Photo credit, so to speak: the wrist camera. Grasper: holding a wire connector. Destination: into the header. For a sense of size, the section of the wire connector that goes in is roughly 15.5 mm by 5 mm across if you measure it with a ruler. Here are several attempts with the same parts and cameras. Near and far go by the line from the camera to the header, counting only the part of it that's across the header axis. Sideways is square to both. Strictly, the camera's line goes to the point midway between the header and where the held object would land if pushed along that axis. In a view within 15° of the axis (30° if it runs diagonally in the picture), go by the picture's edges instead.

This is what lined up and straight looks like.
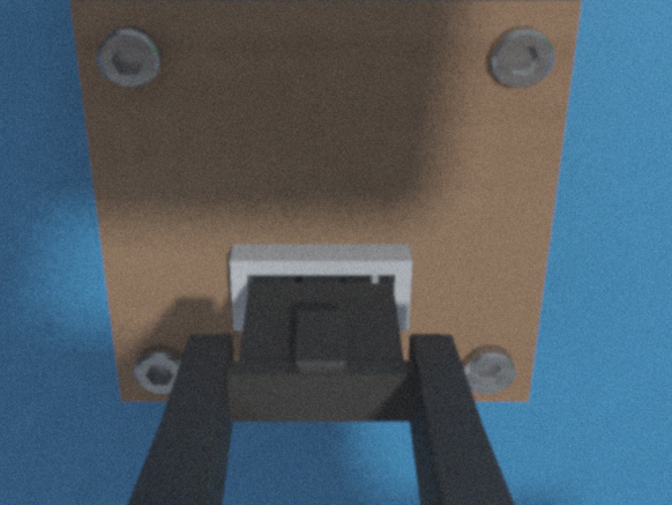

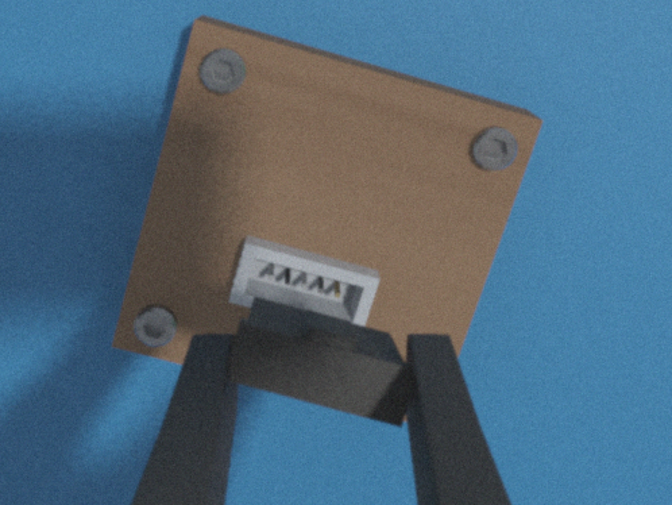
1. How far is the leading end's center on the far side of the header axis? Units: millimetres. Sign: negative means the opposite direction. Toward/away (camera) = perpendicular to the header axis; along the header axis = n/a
-5.2
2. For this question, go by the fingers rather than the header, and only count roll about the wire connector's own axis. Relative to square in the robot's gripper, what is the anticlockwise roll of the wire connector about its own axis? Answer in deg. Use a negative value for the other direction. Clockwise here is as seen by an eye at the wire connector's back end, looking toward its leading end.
-16
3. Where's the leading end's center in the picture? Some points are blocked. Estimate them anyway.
(316, 335)
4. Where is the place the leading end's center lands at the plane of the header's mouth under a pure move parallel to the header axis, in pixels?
(314, 255)
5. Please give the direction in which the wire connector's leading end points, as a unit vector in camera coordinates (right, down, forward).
[-0.04, -0.02, 1.00]

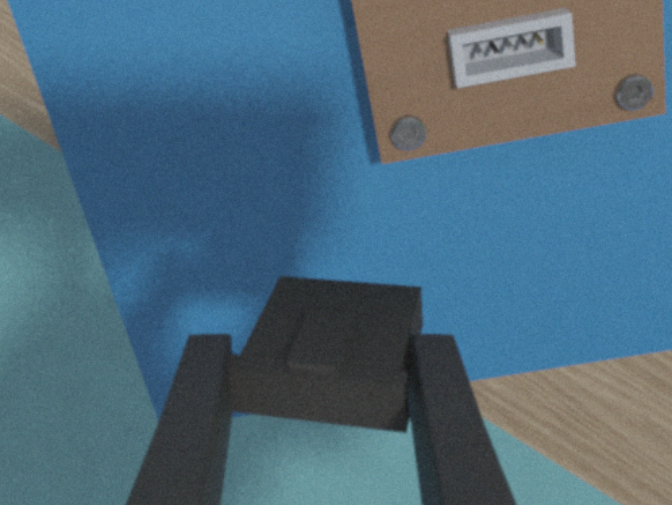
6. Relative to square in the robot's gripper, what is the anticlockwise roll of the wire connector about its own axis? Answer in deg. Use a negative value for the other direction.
5
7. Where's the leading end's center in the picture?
(351, 298)
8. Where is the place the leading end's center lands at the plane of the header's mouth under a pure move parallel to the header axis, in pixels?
(340, 109)
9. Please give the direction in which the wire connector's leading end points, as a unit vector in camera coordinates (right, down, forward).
[0.25, -0.46, 0.85]
